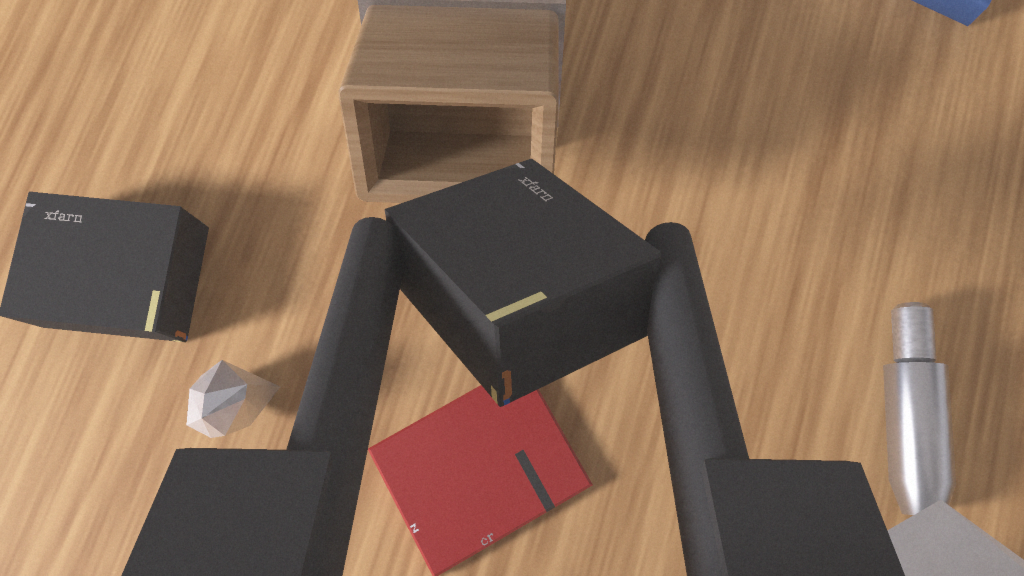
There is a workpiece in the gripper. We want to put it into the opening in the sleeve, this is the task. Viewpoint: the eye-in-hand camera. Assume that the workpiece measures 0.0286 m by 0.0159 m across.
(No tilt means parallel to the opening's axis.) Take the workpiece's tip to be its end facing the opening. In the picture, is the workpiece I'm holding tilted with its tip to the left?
Yes
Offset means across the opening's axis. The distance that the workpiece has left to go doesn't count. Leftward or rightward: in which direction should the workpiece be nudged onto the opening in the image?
Leftward
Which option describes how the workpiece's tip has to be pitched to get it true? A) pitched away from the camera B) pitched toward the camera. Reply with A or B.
B
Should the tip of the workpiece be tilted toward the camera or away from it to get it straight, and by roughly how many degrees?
Toward the camera, 15.7°
